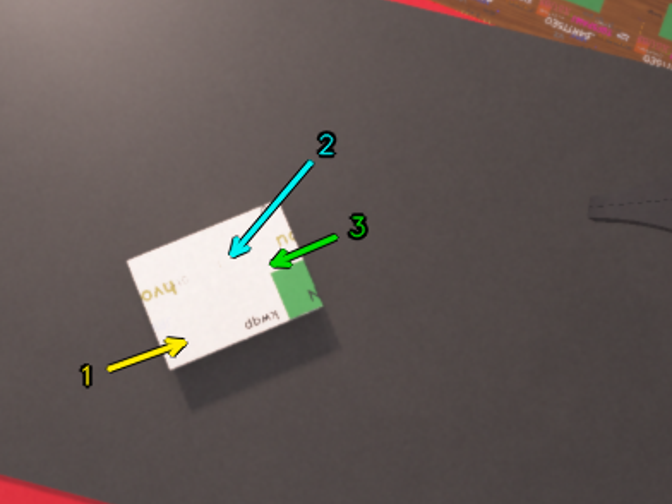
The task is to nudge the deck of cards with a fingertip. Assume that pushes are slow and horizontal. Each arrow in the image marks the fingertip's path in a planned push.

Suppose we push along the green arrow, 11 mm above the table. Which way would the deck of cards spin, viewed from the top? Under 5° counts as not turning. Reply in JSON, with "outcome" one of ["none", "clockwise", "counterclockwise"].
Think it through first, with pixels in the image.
The push goes from (334, 237) to (273, 263).
In the image, it goes mostly left.
The center of mass is at (225, 285).
The push's line passes through the center of mass.
Pushing left, through the center of mass, slides it with almost no turn.
Answer: {"outcome": "none"}
